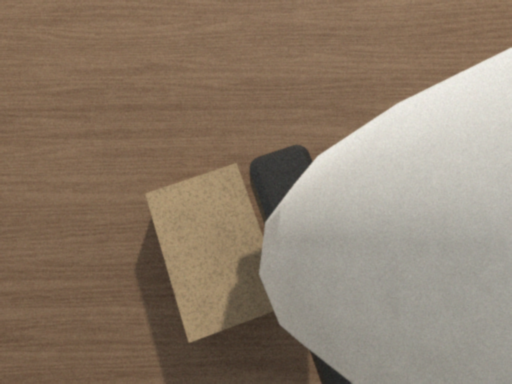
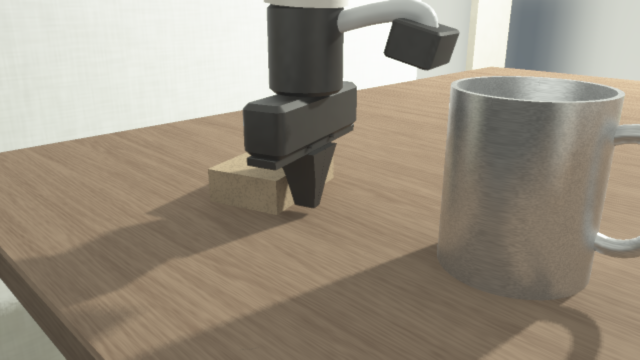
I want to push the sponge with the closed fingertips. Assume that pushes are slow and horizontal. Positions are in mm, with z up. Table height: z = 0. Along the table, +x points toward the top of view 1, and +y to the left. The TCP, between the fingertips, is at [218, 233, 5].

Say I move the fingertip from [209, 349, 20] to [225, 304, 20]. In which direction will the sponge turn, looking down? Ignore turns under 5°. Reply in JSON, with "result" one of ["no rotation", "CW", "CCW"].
{"result": "no rotation"}
